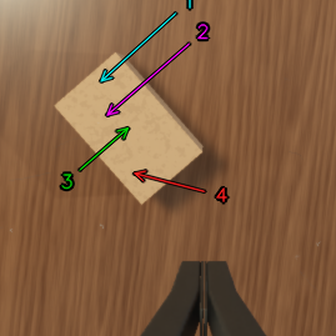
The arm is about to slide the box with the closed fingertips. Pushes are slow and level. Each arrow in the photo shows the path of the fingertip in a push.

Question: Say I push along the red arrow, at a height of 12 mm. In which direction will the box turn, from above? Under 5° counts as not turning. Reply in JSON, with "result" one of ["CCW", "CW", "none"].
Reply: {"result": "CW"}
